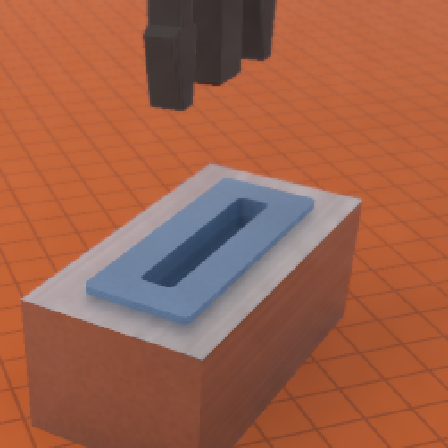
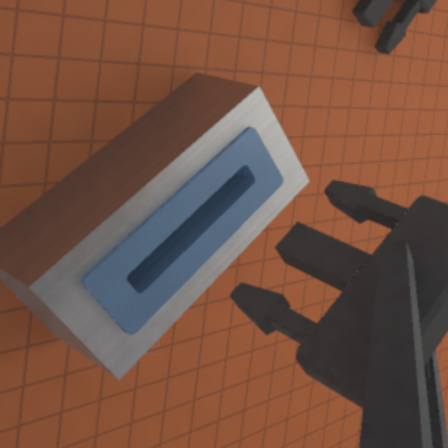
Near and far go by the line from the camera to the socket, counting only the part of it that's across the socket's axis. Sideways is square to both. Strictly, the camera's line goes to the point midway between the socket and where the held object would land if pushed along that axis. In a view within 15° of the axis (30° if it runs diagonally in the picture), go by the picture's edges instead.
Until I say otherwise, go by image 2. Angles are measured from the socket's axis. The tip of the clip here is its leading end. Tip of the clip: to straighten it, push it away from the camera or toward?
Away
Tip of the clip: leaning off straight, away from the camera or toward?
Toward
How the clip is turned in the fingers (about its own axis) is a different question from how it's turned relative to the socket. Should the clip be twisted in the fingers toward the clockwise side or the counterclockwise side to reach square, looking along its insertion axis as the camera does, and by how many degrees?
the clockwise side, 3 degrees
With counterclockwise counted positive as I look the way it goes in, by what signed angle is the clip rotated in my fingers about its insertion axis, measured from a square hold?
3°
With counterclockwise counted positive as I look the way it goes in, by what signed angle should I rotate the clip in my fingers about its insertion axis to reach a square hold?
-3°
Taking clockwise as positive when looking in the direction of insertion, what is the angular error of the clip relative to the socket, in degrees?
-3°
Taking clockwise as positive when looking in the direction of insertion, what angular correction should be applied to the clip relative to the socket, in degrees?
3°
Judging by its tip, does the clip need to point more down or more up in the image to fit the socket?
down
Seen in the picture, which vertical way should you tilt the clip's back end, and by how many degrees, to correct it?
Up, 3°
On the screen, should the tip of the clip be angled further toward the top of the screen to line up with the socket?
No
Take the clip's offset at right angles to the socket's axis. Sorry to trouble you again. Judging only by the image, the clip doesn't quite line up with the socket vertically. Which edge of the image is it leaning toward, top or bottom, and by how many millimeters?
Top, 4.1 mm
